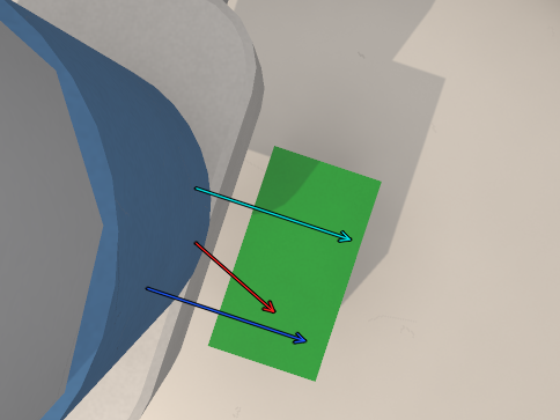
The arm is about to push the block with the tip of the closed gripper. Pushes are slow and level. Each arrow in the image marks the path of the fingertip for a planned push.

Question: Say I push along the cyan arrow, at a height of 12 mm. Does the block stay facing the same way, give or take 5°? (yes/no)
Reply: no
